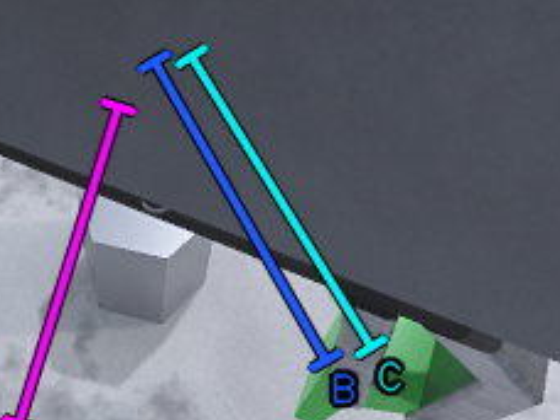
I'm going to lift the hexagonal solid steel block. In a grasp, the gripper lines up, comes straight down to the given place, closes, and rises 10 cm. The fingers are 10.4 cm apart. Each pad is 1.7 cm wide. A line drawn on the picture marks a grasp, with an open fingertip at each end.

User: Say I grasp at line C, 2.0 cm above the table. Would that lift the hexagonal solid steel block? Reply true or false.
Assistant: false
